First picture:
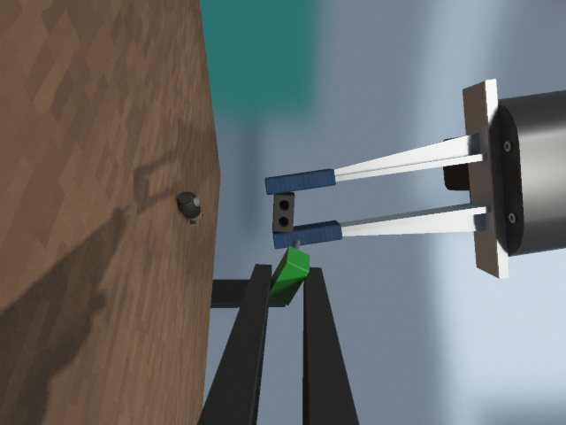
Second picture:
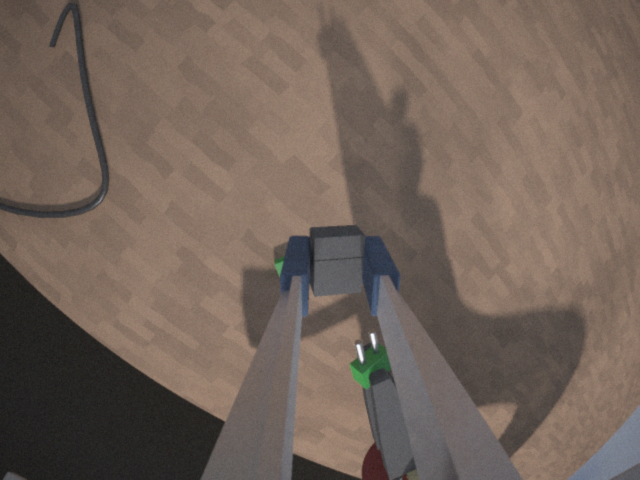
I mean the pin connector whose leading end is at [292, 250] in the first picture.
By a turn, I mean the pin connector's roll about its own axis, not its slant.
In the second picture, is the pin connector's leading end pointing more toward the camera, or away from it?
toward
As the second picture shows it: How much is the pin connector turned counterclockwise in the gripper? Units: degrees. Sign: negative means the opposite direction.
23
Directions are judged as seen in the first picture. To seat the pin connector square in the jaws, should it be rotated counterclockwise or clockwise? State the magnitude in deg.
23 degrees counterclockwise
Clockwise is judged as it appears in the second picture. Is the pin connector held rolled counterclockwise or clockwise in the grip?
counterclockwise
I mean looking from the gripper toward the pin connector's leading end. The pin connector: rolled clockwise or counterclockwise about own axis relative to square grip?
clockwise
